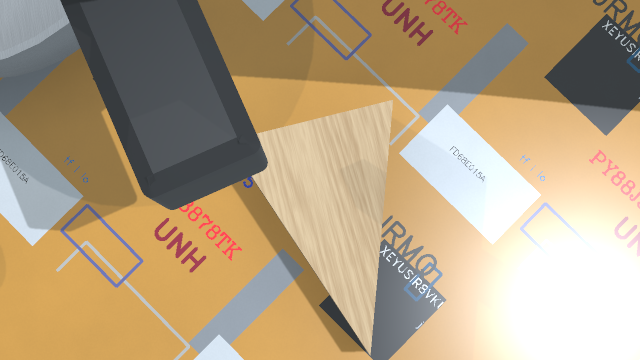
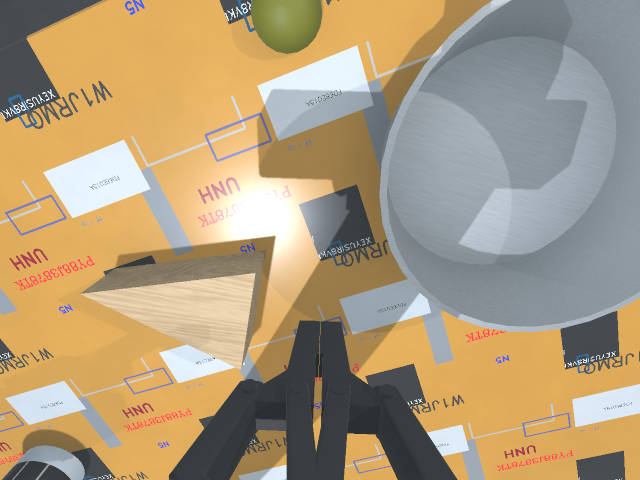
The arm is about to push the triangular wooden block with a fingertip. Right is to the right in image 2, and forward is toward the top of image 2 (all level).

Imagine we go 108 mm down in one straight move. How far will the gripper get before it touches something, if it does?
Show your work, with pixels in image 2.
Path of the gripper's tip: (320, 332) to (323, 241)
Height above the table: 100 mm to -8 mm
After 101 mm, a finger hits the table at (323, 238).
Answer: About 101 mm
